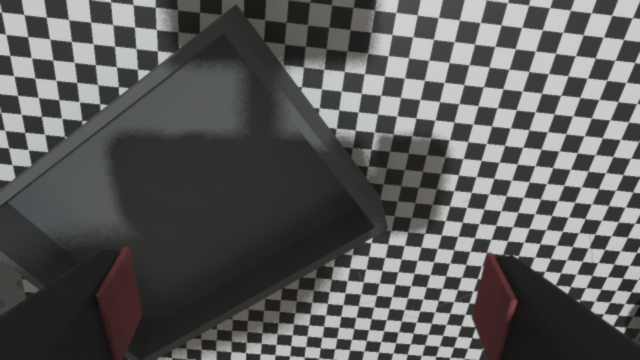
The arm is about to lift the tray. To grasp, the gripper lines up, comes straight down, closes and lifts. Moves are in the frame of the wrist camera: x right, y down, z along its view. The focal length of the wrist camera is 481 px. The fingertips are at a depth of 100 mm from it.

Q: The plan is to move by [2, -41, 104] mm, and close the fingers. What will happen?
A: It's held firmly, and lifts cleanly.

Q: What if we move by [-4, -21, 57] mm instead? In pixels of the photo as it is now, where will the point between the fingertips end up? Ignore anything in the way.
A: [301, 180]

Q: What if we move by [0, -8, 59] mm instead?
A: [312, 222]
